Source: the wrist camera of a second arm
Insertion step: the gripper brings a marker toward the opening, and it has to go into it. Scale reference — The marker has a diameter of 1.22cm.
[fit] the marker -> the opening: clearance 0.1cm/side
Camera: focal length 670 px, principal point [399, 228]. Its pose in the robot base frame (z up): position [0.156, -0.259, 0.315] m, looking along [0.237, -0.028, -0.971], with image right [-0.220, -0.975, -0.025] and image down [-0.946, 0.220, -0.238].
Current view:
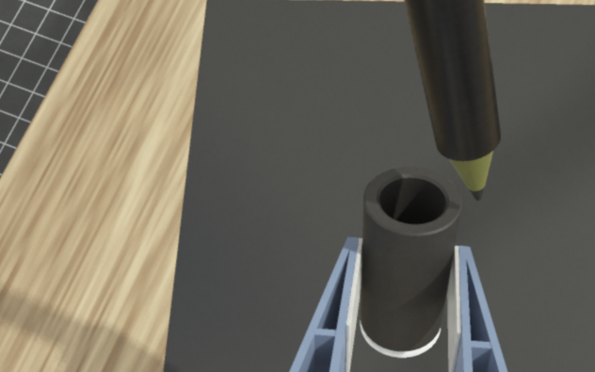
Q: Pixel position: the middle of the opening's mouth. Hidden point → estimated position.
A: [412, 198]

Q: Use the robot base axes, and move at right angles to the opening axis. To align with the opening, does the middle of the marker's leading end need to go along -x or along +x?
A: +x

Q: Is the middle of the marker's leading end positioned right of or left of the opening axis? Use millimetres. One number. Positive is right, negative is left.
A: 13.4

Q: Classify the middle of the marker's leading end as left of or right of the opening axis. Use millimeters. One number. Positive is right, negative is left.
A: 13.4

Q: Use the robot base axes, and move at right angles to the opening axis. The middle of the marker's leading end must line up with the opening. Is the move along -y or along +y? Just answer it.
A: +y

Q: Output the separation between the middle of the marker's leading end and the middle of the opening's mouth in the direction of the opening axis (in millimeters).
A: 4.5 mm

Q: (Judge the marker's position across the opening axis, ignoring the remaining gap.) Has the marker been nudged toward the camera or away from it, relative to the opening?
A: Toward it

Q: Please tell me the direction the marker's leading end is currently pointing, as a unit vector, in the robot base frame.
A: [-0.50, -0.07, -0.86]

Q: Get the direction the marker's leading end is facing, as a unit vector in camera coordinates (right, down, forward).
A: [0.20, 0.66, 0.72]

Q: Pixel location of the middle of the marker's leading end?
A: [478, 198]

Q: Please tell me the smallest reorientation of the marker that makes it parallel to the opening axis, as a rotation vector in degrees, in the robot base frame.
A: [13, -2, -7]

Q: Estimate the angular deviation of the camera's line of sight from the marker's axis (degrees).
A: 45°

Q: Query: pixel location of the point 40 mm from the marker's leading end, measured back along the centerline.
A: [448, 25]

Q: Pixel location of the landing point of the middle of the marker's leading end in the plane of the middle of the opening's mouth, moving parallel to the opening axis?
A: [475, 214]

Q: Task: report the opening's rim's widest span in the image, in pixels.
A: 67 px

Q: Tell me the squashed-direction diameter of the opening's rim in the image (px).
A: 46 px

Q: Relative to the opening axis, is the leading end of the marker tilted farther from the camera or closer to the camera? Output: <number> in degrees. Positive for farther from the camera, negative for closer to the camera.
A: 3

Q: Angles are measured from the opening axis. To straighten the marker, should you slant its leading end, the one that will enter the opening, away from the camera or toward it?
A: toward

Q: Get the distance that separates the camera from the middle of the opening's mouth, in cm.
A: 14.2 cm
